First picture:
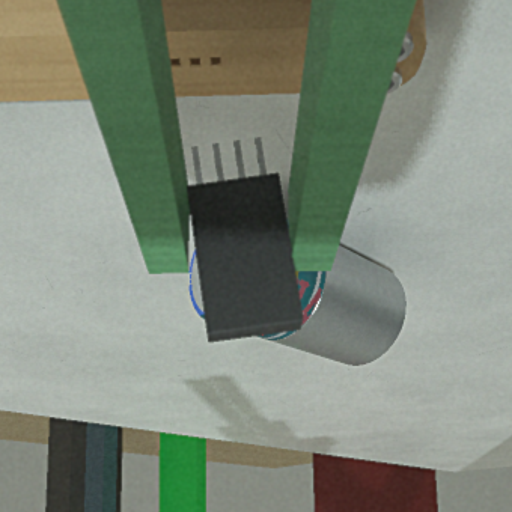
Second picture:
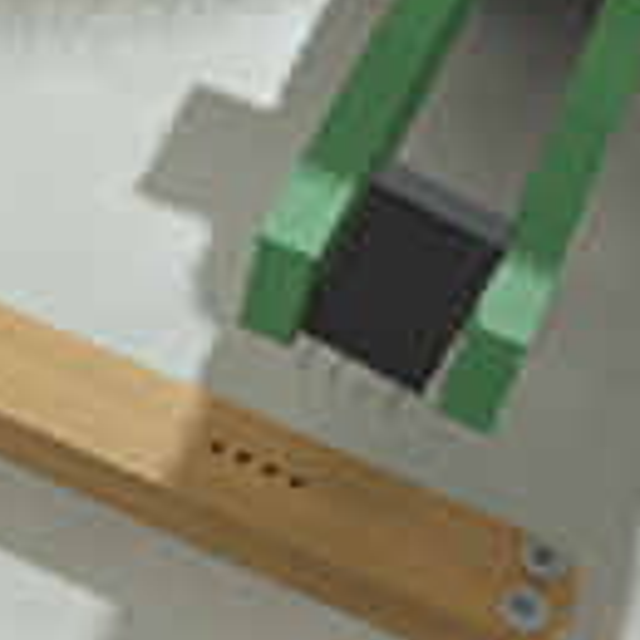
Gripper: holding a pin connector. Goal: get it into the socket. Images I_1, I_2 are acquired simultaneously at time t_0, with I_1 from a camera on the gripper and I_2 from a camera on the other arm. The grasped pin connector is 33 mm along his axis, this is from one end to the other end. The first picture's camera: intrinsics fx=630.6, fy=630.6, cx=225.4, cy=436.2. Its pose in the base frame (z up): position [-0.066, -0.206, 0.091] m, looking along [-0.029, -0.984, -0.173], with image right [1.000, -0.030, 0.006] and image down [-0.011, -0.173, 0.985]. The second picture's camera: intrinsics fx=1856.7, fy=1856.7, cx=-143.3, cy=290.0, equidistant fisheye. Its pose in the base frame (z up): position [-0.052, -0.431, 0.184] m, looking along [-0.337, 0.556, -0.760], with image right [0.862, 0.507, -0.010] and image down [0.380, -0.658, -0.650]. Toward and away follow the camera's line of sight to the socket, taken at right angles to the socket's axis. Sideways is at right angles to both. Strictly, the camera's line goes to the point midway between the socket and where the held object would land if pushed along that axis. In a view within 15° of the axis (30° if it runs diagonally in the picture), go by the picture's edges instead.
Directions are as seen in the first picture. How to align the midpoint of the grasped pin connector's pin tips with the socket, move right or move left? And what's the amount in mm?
6.8 mm left
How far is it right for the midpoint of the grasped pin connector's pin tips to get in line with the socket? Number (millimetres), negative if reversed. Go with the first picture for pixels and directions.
-6.8
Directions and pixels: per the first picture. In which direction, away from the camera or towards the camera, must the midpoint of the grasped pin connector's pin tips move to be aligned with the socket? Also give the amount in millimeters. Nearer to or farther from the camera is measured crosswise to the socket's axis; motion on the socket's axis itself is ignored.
1.9 mm away
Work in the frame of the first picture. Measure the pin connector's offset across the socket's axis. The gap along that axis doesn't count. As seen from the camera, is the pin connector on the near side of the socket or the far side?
near
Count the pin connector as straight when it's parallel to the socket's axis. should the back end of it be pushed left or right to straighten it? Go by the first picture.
left
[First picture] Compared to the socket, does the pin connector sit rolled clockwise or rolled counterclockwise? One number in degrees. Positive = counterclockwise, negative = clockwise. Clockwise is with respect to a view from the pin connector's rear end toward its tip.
0
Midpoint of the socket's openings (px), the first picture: (185,62)
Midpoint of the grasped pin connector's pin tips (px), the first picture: (226,143)
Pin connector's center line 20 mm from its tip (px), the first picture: (243,255)
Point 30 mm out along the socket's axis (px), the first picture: (184,223)
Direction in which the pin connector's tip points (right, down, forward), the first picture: [-0.14, -0.98, 0.17]
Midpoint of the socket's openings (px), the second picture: (257,463)
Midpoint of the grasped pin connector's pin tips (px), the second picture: (343,390)
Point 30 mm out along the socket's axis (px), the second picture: (302,297)
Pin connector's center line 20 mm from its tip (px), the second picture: (403,282)
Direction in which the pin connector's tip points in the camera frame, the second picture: [-0.10, 0.59, 0.80]
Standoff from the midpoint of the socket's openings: 16.7 mm
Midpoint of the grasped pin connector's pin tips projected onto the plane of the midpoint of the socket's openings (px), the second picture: (315,477)
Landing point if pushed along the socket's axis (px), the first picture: (225,54)
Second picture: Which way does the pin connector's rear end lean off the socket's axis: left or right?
Right
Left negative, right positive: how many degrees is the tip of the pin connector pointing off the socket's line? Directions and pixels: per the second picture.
-7°
